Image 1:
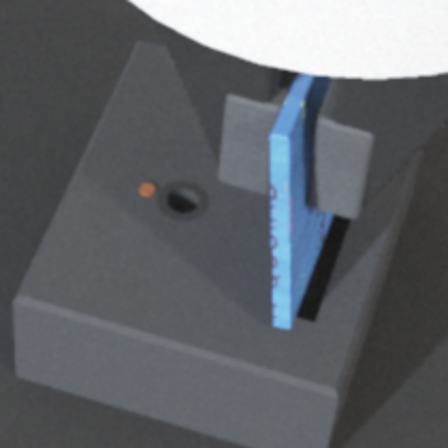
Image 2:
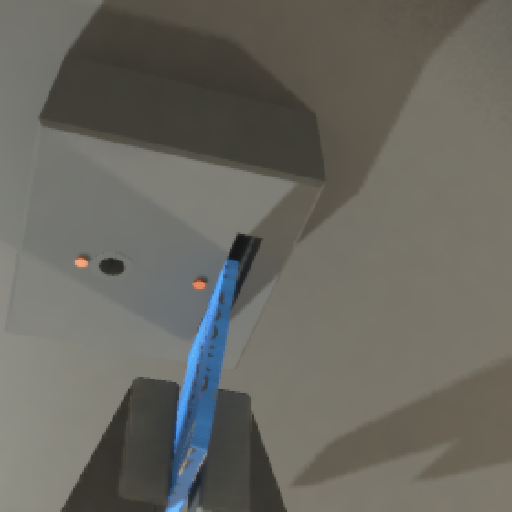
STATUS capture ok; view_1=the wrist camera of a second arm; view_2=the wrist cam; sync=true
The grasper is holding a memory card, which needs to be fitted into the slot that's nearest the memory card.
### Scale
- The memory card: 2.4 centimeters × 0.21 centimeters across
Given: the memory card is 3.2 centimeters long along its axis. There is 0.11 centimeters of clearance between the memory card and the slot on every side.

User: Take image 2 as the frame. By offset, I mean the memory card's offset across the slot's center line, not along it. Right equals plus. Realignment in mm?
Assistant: 2.3 mm

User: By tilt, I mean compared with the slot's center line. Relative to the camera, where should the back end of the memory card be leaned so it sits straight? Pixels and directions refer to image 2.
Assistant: Away from the camera

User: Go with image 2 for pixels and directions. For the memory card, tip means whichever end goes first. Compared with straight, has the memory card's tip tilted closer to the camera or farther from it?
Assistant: Farther from the camera.

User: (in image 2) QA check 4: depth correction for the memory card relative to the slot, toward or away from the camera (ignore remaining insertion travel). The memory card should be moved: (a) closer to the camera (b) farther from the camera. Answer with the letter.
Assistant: a

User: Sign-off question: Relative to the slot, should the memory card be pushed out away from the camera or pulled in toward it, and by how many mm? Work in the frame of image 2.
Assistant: In toward the camera, 4.2 mm

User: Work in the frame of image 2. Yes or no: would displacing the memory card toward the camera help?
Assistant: Yes

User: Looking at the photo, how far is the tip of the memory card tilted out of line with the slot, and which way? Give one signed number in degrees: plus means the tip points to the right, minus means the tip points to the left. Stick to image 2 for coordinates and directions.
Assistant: 7°

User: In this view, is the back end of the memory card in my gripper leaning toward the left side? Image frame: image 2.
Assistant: Yes

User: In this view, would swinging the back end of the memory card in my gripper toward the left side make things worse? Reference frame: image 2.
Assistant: Yes
